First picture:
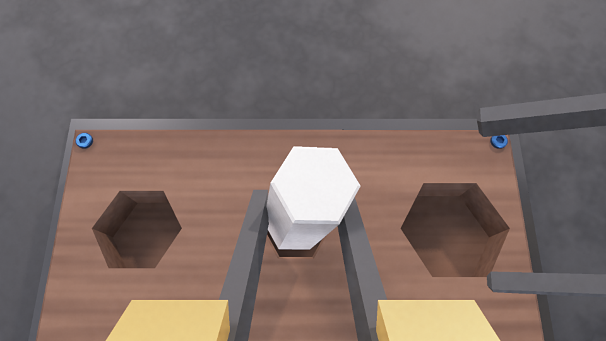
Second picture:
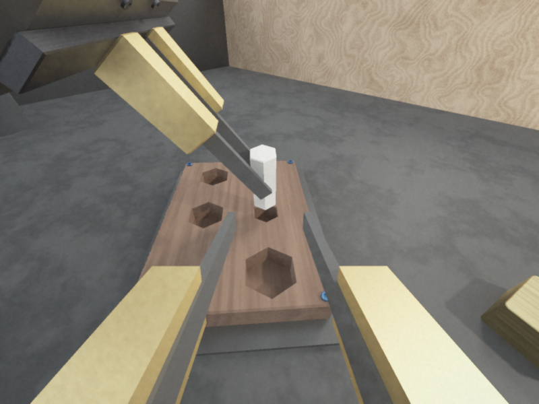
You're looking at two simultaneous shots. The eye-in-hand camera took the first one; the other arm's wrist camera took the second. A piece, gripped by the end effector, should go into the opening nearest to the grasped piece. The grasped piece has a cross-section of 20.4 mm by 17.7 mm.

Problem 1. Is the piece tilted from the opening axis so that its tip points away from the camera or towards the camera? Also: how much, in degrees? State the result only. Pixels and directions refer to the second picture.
away, 7°
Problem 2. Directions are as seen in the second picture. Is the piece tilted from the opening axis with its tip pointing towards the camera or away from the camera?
away
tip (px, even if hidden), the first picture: [294, 222]
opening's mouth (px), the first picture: [296, 228]
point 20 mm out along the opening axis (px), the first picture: [295, 216]
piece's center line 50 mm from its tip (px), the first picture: [316, 184]
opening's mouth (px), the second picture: [265, 212]
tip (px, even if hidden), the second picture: [264, 201]
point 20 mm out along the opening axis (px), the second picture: [265, 195]
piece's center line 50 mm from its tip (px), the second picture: [262, 153]
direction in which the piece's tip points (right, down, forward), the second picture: [0.01, 0.65, 0.76]
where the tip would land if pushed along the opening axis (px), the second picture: [264, 211]
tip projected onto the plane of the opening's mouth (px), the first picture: [294, 230]
